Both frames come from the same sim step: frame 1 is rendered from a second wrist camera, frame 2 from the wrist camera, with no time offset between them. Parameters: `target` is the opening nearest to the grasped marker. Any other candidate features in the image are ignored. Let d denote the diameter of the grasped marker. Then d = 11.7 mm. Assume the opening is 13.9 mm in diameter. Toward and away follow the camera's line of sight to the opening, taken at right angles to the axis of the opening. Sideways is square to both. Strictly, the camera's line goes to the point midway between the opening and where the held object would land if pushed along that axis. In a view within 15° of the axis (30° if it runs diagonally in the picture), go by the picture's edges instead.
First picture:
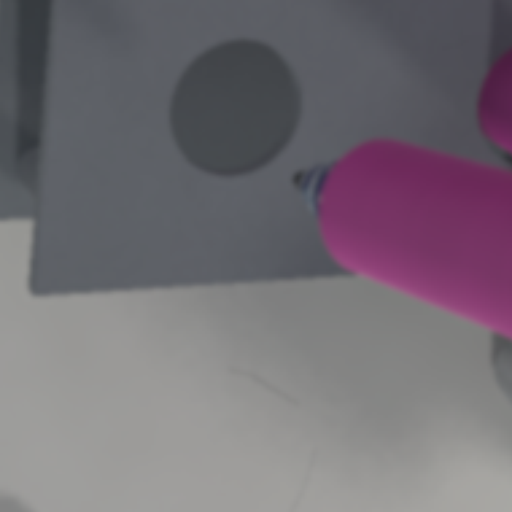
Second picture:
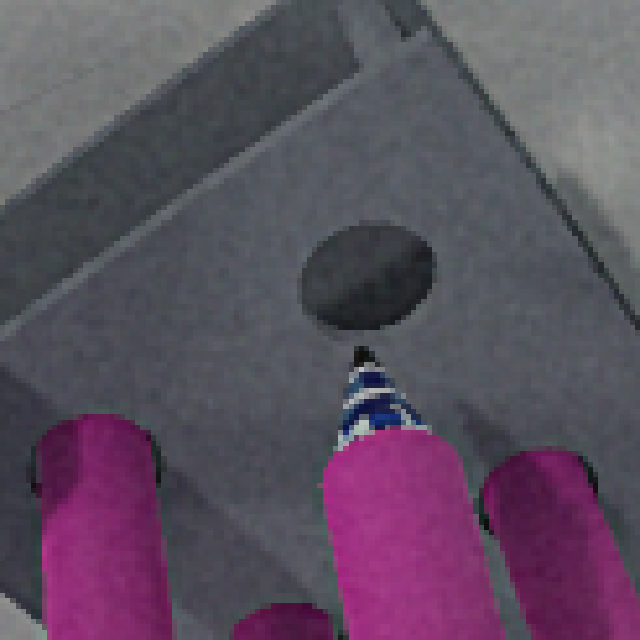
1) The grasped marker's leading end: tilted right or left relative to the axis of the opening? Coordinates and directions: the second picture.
Right
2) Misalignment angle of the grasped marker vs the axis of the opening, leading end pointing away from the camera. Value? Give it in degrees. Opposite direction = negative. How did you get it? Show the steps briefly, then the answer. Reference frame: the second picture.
If it were straight, the grasped marker would be seen about 35° from end-on
It's seen about 43° from end-on
Its tail end leans 43 - 35 = 8° farther from the camera, so its leading end points closer to the camera
Final answer: -8
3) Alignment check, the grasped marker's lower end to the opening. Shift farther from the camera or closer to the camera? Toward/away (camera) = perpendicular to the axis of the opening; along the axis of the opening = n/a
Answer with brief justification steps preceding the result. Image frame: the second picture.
The second picture: leading end at (361, 349), opening at (370, 285)
The first picture: leading end at (298, 178), opening at (237, 107)
Let g be the gap along the axis, d the offset away from the second picture's camera, and s the offset to the right in the second picture
s ≈ -2.7 mm
In the second picture it looks 5.1 mm out along the axis: 0.55 g + 0.83 d + 0.01 s = 5.1
In the first picture it looks 1.9 mm across the axis (down is positive): -0.96 d + 0.28 s = 1.9
Solving: g = 13.5 mm, d = -2.8 mm
Final answer: Farther
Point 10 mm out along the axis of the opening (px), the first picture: (271, 132)
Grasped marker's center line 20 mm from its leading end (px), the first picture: (405, 215)
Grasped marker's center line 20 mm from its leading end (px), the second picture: (401, 520)
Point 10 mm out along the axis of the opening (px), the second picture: (391, 343)
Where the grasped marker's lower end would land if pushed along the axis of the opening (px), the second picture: (334, 270)
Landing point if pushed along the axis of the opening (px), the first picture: (250, 142)
